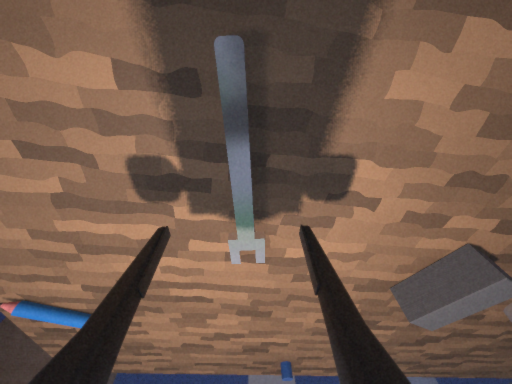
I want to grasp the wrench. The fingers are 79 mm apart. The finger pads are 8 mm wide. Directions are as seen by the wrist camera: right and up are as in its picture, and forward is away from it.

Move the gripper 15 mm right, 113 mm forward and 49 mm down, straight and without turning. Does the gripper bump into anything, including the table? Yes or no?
Yes

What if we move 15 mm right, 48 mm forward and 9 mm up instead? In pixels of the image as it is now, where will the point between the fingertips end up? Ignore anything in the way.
(258, 208)

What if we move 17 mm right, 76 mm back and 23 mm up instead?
(271, 193)
